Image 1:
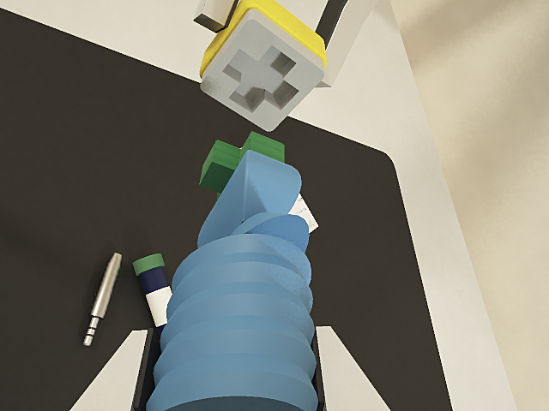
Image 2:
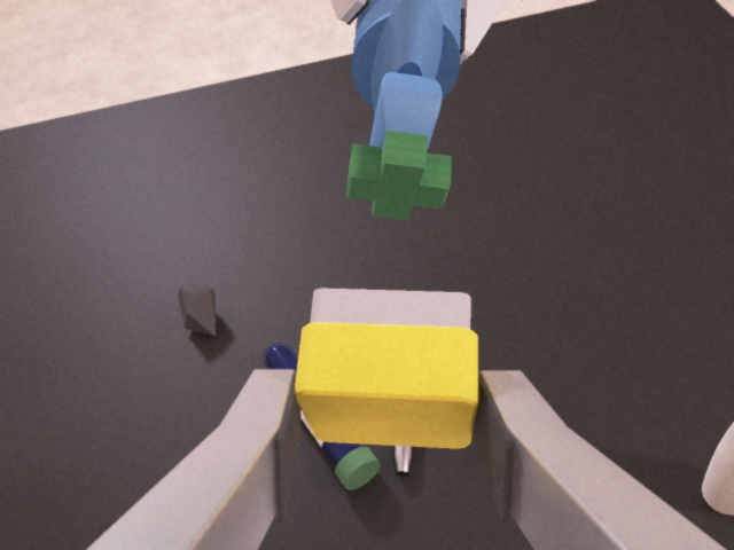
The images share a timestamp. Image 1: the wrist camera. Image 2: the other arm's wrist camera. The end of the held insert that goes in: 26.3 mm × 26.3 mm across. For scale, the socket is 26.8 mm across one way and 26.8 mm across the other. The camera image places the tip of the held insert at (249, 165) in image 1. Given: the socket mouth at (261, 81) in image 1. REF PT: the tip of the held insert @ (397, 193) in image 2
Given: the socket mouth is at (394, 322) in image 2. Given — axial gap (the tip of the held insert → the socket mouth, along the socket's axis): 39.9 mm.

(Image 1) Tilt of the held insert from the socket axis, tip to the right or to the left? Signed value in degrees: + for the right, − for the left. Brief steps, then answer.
Tip at (249, 165)
50 mm back along its center line: (237, 310)
If it were straight, that would be at (237, 310)
The difference has a component of 0.0 px to the right
At about 4.37 px/mm, that's 0.0 / 4.37 = 0.0 mm
Its rear end leans asin(0.0 / 50) = 0° that way
Answer: 0

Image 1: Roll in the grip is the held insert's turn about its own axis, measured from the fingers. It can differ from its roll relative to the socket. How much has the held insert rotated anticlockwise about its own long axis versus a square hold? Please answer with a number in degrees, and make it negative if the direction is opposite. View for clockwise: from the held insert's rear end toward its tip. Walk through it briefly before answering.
Across its tip, its midline runs from (211, 151) to (285, 179)
Square in the fingers, that would run from (209, 164) to (289, 166)
So it's rolled about 26° clockwise
Answer: -26

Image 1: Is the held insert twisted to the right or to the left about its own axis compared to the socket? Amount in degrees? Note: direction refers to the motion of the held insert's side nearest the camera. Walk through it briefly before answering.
Across its tip, its midline runs from (211, 151) to (285, 179)
Matched to the socket, that would run from (215, 146) to (281, 183)
So it's rolled about 11° to the left
Answer: 11° left

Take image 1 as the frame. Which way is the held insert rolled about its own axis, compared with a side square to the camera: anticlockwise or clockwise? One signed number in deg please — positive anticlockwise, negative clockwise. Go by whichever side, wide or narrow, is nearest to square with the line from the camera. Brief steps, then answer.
Across its tip, its midline runs from (211, 151) to (285, 179)
Square to the camera, that would run from (209, 162) to (289, 169)
So it's rolled about 21° clockwise
Answer: -21

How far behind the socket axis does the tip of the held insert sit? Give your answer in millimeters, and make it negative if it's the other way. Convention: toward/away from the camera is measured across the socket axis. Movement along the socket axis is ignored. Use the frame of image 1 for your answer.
5.9

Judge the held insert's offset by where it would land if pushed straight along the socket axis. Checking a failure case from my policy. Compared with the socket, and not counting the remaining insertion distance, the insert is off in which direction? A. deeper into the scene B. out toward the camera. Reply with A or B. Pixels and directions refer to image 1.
A

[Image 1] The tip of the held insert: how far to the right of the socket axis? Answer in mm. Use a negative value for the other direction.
-1.8

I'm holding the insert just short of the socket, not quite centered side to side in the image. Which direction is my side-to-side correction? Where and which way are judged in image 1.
Rightward.
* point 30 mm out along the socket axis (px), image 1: (257, 131)
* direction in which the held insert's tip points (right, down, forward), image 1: [0.02, -0.72, 0.69]
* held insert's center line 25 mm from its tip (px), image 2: (402, 118)
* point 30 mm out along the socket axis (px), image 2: (400, 213)
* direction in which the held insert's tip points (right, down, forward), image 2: [-0.07, 0.89, -0.46]
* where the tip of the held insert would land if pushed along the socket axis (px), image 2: (388, 332)
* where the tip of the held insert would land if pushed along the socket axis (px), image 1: (255, 94)
